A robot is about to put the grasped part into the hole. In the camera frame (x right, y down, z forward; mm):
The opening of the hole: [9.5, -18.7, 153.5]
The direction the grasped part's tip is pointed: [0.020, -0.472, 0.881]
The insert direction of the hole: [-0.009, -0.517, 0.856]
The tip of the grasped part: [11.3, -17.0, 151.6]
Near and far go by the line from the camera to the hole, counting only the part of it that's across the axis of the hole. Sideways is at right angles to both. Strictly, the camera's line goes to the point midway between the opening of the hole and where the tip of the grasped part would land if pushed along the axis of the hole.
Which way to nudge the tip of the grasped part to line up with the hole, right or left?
left
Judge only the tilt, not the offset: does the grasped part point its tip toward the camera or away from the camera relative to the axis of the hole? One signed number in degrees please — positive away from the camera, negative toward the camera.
3
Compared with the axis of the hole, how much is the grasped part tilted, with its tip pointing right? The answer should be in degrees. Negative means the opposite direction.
1
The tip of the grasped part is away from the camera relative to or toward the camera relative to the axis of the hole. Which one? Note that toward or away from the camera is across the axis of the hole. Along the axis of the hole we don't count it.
away
